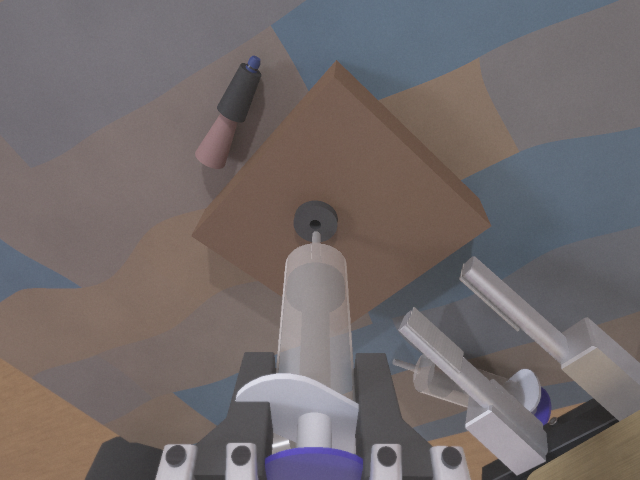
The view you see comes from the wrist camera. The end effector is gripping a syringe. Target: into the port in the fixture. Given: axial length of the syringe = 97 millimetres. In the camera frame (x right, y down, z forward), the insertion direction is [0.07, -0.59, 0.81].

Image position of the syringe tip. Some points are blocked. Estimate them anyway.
(316, 234)
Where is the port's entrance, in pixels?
(315, 224)
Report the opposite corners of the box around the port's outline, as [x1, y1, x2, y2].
[309, 219, 321, 229]
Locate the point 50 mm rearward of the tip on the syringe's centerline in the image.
(315, 329)
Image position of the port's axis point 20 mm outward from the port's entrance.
(311, 253)
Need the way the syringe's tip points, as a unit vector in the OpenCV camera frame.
[0.00, -0.64, 0.76]
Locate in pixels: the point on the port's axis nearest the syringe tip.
(314, 228)
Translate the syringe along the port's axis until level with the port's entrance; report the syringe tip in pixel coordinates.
(316, 230)
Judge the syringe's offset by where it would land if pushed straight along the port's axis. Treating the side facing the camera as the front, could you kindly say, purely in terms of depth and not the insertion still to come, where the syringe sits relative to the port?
Behind it
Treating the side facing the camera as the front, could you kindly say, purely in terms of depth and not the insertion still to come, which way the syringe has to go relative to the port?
Toward the front
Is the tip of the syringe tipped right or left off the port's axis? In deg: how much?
left, 4°
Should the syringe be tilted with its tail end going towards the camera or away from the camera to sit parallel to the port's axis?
towards
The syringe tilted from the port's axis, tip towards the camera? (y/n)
yes
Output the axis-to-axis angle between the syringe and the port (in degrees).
6°
